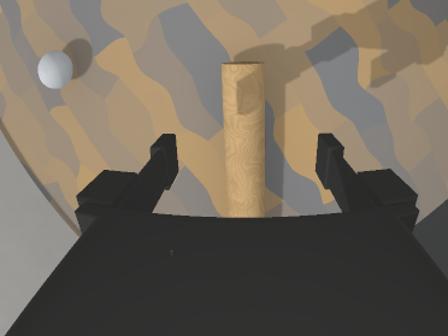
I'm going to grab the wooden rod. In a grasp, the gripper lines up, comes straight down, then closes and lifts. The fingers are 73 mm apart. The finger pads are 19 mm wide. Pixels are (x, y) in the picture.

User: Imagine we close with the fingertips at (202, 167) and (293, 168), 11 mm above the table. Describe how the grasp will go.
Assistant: It's held firmly, and lifts cleanly.
